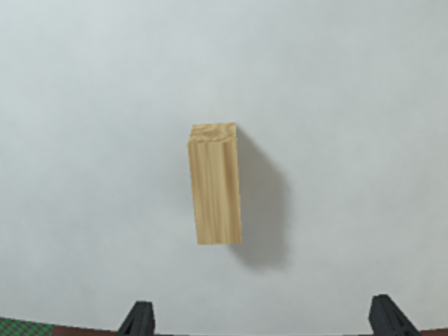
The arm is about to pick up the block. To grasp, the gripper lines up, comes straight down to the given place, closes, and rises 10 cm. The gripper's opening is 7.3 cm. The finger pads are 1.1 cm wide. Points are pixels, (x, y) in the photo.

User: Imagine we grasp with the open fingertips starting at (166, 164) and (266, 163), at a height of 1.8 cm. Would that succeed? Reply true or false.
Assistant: true
